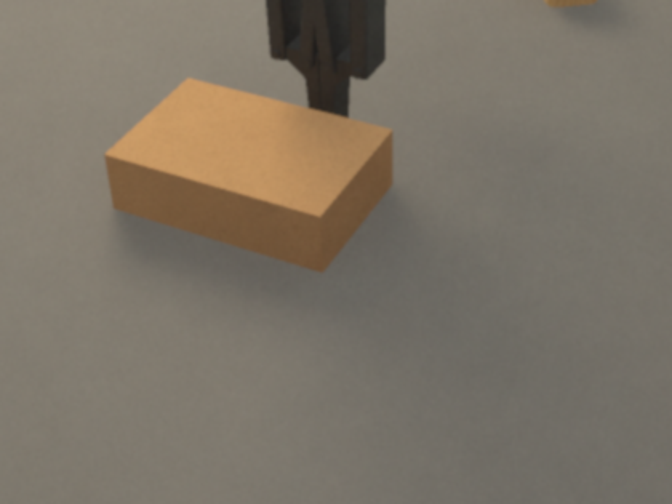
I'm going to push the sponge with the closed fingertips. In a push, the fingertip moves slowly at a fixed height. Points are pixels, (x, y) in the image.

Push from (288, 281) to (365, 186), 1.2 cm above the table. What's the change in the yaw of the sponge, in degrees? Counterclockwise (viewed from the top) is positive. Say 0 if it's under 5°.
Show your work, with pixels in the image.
In the image, it goes mostly up.
The center of mass is at (251, 169). Projected to the push's height, it's at (251, 174).
The push's line passes right of the center of mass.
Pushing up, right of the center of mass, turns it counterclockwise.
Answer: 37
